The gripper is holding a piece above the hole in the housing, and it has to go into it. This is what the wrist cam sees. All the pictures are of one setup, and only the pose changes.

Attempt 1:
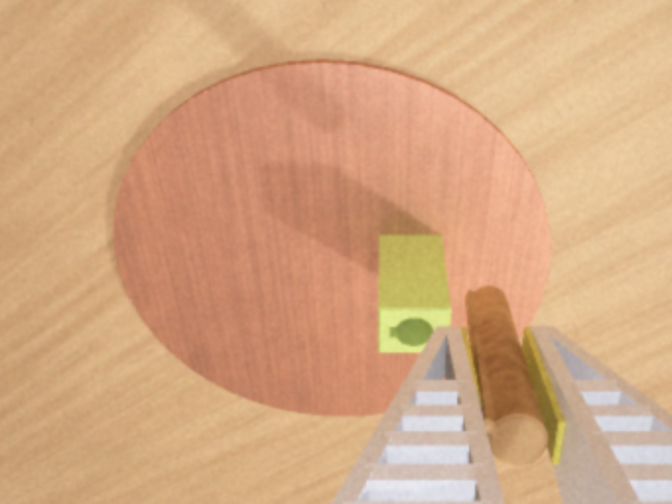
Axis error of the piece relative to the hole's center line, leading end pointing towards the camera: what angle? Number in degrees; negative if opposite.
-20.2
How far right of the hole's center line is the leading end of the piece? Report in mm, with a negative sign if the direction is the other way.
16

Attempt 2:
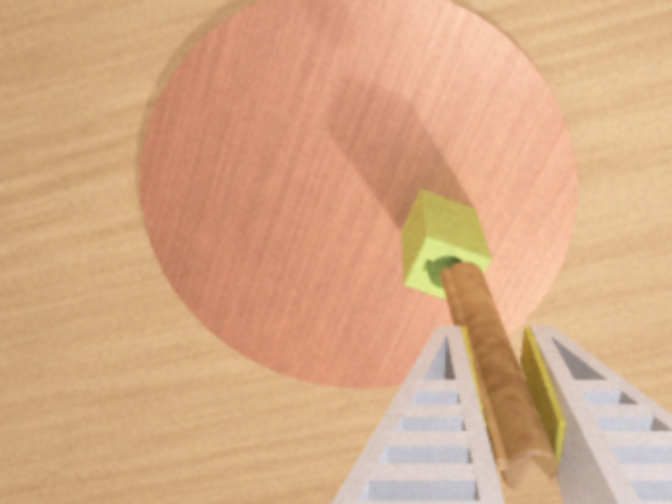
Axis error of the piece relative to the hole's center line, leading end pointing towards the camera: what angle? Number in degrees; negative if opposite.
2.7
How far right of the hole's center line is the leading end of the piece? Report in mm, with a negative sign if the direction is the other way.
3
